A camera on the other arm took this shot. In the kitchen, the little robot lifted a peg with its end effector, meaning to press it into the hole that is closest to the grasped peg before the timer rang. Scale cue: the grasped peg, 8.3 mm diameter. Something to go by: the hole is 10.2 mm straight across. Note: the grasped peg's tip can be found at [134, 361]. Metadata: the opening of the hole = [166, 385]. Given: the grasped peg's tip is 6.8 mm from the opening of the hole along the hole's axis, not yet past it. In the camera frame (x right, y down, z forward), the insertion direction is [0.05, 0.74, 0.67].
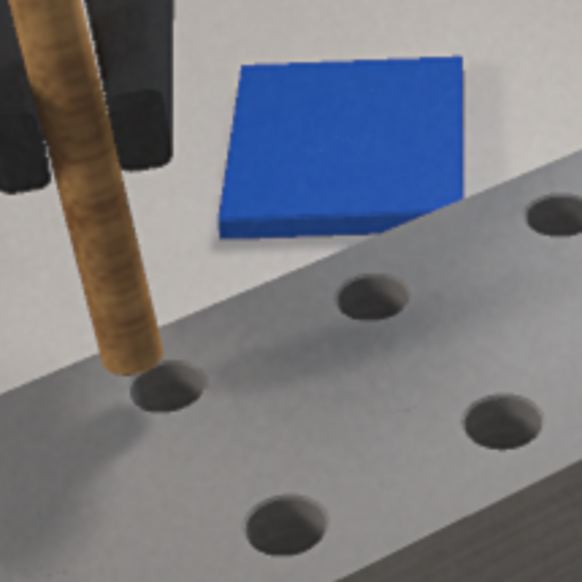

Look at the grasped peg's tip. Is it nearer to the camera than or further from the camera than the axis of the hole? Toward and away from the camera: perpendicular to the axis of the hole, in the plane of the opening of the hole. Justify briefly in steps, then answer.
Tip at [134, 361], hole at [166, 385]
Gap along the axis ≈ 6.8 mm
Pushed straight in, it lands at [142, 400]
Its miss has a component of 9.9 px nearer to the camera
Scale that way ≈ 4.74 px/mm
Offset = 9.9 / 4.74 = 2.1 mm
Final answer: Nearer
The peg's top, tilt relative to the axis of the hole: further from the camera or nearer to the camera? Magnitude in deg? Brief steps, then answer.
Tip at [134, 361]
30 mm back along its center line: [83, 156]
If it were straight, that would be at [96, 174]
The difference has a component of 22.2 px further from the camera
At about 4.49 px/mm, that's 22.2 / 4.49 = 4.9 mm
Its top leans asin(4.9 / 30) = 9° that way, so its tip points nearer to the camera
Final answer: 9 deg further
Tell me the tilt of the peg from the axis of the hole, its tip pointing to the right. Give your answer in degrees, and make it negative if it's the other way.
2
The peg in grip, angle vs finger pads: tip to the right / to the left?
Right
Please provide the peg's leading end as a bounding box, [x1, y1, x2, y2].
[108, 348, 160, 375]
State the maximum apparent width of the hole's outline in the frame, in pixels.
76
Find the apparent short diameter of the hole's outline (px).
48
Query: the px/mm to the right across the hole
7.4
